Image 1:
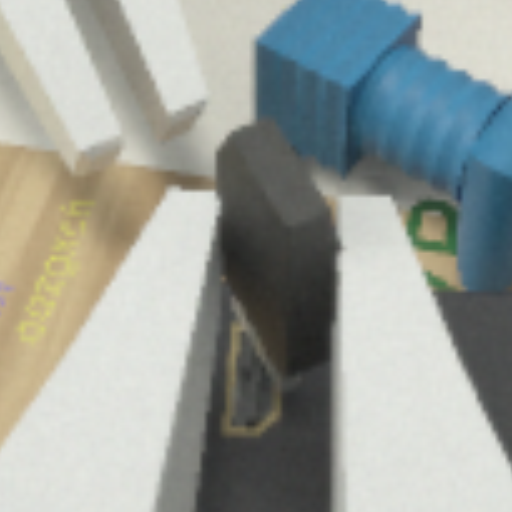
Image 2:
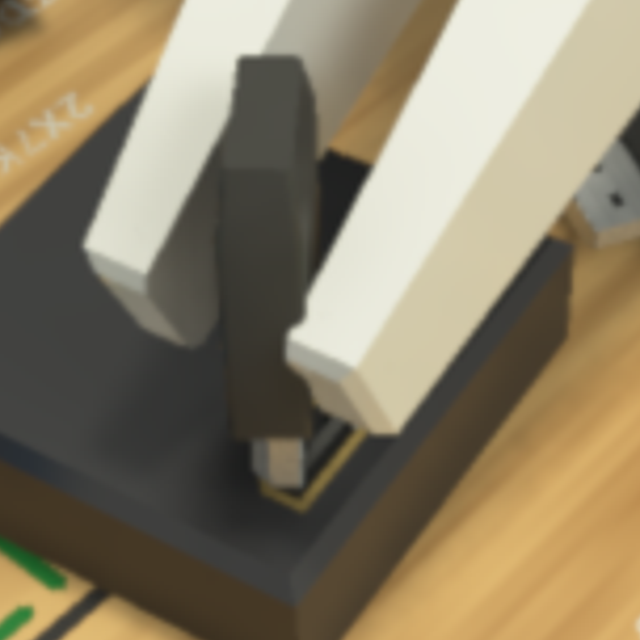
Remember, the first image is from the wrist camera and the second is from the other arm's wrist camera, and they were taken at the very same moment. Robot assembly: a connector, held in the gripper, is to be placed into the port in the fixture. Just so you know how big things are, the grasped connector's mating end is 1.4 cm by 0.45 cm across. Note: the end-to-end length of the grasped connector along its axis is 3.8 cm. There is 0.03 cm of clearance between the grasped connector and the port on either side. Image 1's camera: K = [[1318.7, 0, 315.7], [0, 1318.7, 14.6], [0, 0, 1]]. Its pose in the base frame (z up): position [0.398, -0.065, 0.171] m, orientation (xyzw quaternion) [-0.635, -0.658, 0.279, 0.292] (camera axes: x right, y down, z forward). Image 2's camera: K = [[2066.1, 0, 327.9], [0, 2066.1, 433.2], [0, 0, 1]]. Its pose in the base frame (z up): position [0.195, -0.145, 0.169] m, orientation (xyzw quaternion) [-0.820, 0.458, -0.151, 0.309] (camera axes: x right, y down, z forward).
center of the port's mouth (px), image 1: (254, 378)
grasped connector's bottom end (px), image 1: (271, 345)
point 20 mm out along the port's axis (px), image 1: (254, 289)
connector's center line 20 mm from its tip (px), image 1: (275, 261)
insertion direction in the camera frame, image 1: [-0.03, 0.74, 0.67]
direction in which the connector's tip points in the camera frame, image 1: [-0.05, 0.70, 0.71]
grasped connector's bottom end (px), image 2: (280, 432)
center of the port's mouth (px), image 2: (318, 439)
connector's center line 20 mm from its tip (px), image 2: (272, 277)
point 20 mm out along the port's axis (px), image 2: (309, 295)
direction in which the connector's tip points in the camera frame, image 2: [0.02, 0.69, 0.73]
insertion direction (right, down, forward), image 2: [0.04, 0.64, 0.76]
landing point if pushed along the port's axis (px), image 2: (282, 452)
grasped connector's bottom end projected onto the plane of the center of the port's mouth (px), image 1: (271, 358)
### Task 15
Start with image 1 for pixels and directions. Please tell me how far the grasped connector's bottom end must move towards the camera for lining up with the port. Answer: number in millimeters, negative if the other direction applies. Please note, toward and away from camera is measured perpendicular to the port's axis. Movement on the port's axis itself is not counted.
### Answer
3
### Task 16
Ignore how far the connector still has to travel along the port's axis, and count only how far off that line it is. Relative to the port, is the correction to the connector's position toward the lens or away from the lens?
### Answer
Toward the lens
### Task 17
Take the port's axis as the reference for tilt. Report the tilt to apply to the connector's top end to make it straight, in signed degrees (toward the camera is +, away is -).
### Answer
-3°
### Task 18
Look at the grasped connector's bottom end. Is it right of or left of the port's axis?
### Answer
right
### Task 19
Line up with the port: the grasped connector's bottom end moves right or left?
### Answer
left
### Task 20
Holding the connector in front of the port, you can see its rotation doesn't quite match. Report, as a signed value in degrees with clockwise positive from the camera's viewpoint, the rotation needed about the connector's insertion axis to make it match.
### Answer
+30 degrees
